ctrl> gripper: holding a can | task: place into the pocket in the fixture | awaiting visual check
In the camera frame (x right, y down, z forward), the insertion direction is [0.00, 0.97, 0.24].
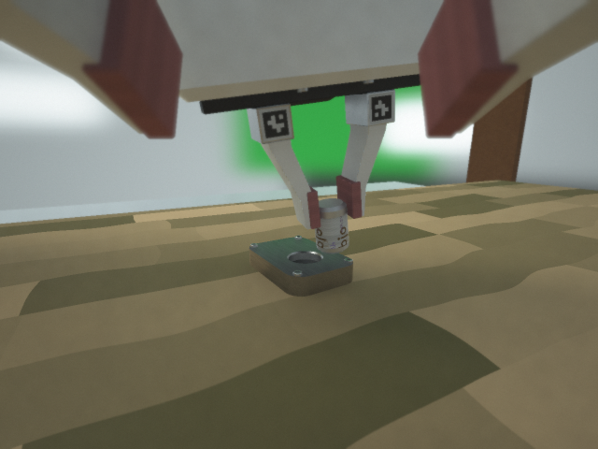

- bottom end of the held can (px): [332, 247]
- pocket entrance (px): [305, 256]
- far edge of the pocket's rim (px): [305, 251]
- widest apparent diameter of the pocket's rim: 33 px
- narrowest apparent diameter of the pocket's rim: 12 px
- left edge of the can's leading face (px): [319, 248]
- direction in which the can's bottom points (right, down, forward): [0.11, 0.92, 0.38]
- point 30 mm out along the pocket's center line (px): [305, 214]
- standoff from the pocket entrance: 11 mm
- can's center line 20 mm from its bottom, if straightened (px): [333, 217]
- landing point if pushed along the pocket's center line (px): [332, 264]

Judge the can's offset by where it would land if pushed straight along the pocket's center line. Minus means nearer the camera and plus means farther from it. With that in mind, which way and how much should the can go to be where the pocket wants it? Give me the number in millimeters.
+12 mm

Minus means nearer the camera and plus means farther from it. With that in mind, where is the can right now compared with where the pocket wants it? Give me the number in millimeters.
-12 mm

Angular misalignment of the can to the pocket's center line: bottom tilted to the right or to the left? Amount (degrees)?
6° right

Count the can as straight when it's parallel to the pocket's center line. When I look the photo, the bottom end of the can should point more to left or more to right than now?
left

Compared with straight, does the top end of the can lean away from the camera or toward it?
toward
